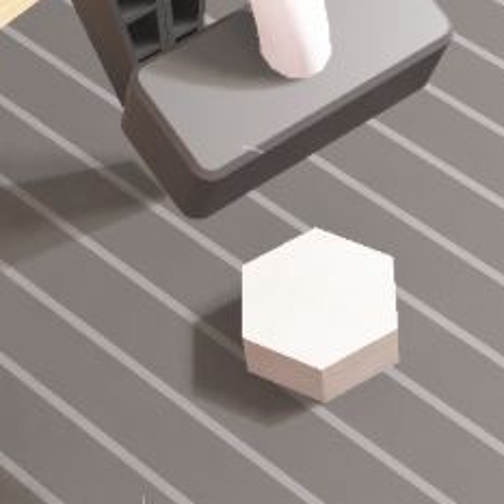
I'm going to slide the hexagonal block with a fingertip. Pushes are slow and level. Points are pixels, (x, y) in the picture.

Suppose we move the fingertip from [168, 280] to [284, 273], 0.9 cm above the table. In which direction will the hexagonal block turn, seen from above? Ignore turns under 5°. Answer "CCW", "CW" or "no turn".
CW

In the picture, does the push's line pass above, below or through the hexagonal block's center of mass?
Above it
